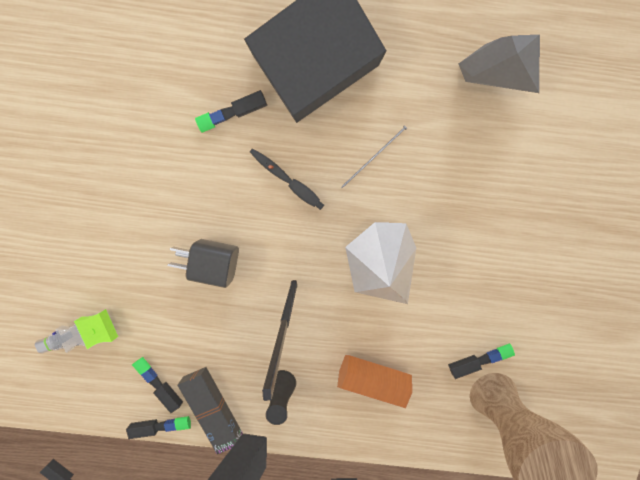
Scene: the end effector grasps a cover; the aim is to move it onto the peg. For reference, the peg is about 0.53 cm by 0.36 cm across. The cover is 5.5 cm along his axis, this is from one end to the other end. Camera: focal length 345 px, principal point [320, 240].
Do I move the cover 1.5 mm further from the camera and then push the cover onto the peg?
Not yet. That move goes the wrong way. Swing the cover's back end 14° to the right and 7° further from the camera, pivoting on its leading end. Roll it 3° anticlockwise, as seen from its back end. Shift the cover 1.5 mm nearer to the camera. Then push it straight on.

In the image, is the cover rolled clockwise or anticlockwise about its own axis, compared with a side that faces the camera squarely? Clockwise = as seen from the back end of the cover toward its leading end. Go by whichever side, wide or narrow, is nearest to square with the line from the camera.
anticlockwise
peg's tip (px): [266, 394]
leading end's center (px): [254, 450]
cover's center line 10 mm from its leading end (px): [241, 470]
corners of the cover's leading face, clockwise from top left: [242, 432], [267, 436], [266, 468], [241, 464]
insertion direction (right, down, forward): [0.00, -0.17, 0.98]
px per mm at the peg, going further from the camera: 2.2
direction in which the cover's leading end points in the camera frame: [0.20, 0.00, 0.98]
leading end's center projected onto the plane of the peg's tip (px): [267, 398]
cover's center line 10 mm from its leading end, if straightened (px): [248, 475]
